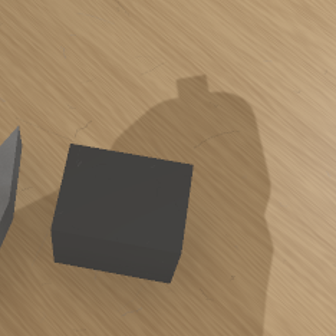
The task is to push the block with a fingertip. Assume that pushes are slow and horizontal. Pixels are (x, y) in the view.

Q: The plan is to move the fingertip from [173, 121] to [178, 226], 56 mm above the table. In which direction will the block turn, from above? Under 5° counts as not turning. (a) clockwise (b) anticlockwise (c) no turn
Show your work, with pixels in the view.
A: In the view, it goes mostly down.
The center of mass is at [121, 215]. Projected to the push's height, it's at [123, 200].
The push's line passes right of the center of mass.
Pushing down, right of the center of mass, turns it clockwise.
Answer: a
